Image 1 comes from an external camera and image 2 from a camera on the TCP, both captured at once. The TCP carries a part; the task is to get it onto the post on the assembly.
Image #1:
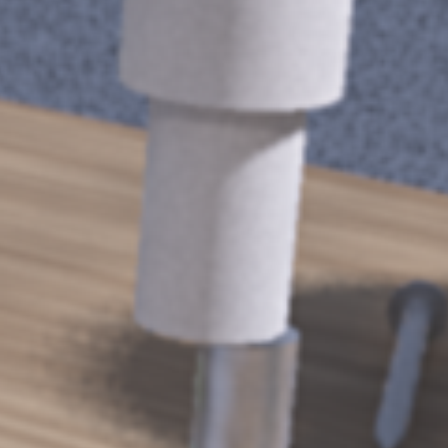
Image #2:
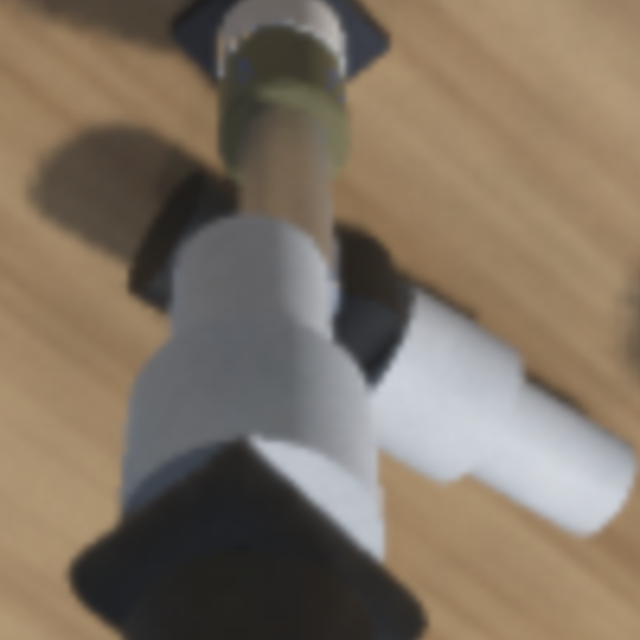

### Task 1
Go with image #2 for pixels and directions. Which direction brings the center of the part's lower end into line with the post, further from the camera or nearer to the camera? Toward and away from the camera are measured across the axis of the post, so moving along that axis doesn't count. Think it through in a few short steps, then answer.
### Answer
Image #2: leading end at (250, 281), post at (288, 296)
Image #1: leading end at (209, 323), post at (250, 331)
Let g be the gap along the axis, d the offset away from image #2's camera, and s the offset to the right in image #2
s ≈ -3.3 mm
In image #2 it looks -1.5 mm out along the axis: 0.52 g + 0.86 d + 0.02 s = -1.5
In image #1 it looks 0.4 mm out along the axis: 0.96 g - 0.27 d + 0.07 s = 0.4
Solving: g = 0.2 mm, d = -1.8 mm
=> further
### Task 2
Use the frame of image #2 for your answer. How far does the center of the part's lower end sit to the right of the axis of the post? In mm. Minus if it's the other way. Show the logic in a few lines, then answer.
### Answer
Leading end at (250, 281), post at (288, 296)
Gap along the axis ≈ 0.2 mm
Pushed straight on, it lands at (250, 280)
Its miss has a component of 38.3 px to the left
Scale that way ≈ 11.49 px/mm
Offset = 38.3 / 11.49 = 3.3 mm
=> -3.3
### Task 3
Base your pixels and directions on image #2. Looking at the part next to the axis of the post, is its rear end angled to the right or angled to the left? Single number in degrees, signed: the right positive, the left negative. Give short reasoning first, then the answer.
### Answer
Leading end at (250, 281)
30 mm back along its center line: (249, 488)
If it were straight, that would be at (249, 488)
The difference has a component of 0.4 px to the right
At about 13.55 px/mm, that's 0.4 / 13.55 = 0.0 mm
Its rear end leans asin(0.0 / 30) = 0° that way
=> 0
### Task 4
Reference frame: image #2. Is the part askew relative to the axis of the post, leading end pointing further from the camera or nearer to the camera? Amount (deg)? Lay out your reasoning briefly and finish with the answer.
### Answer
If it were straight, the part would be seen about 31° from end-on
It's seen about 31° from end-on
Its rear end leans 31 - 31 = 0°
=> 0 degrees
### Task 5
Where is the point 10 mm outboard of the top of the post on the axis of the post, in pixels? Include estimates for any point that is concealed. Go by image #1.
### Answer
(260, 219)
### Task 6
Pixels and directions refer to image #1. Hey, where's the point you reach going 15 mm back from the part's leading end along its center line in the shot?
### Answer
(224, 154)
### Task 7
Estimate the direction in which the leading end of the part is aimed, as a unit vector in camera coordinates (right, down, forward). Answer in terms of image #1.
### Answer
[-0.06, 0.89, 0.45]
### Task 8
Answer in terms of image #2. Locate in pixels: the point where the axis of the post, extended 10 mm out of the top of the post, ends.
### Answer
(290, 359)
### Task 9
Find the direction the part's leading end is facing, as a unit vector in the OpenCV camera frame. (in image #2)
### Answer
[0.04, -0.53, 0.85]
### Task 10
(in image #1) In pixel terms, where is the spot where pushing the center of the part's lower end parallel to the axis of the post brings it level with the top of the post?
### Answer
(208, 325)
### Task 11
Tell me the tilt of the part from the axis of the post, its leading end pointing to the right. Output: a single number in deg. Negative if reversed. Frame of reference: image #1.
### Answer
0
